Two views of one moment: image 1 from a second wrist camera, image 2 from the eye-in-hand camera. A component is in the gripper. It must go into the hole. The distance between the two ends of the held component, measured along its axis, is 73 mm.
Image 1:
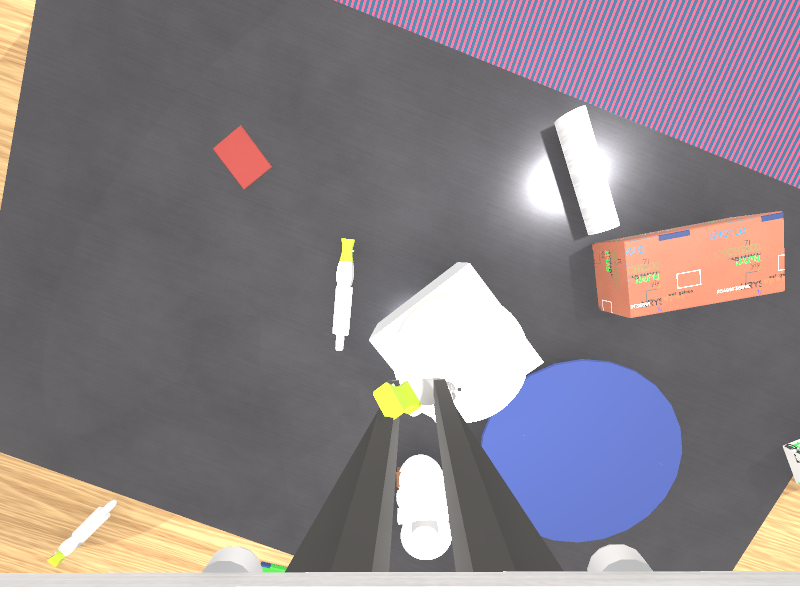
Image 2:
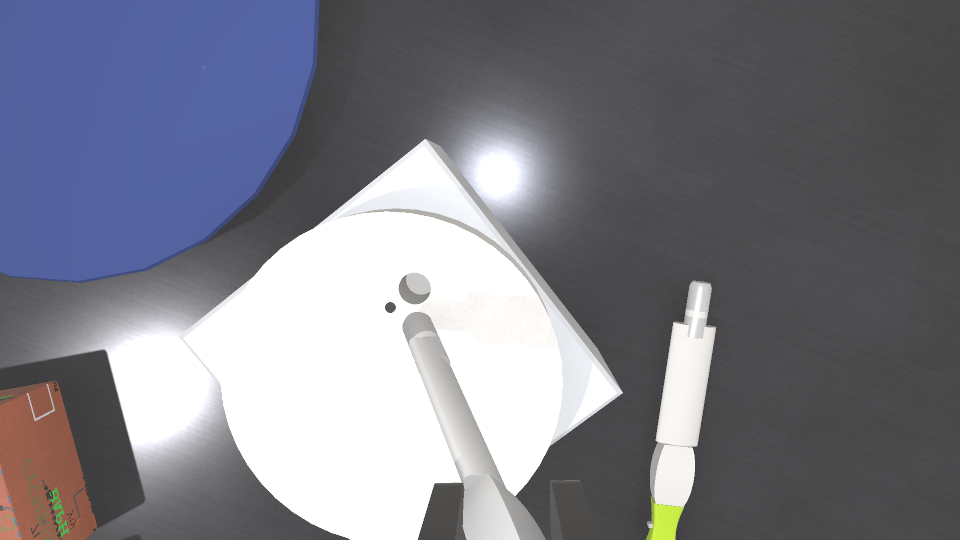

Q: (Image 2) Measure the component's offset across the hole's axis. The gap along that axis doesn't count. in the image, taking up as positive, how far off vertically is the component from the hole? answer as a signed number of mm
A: -5.7 mm
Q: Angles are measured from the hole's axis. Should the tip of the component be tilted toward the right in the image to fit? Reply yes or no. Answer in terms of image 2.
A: yes
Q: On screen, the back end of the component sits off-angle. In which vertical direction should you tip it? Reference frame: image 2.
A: Up
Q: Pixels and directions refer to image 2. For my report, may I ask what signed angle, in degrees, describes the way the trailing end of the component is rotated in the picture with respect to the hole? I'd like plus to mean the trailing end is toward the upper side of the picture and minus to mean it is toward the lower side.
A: -22°
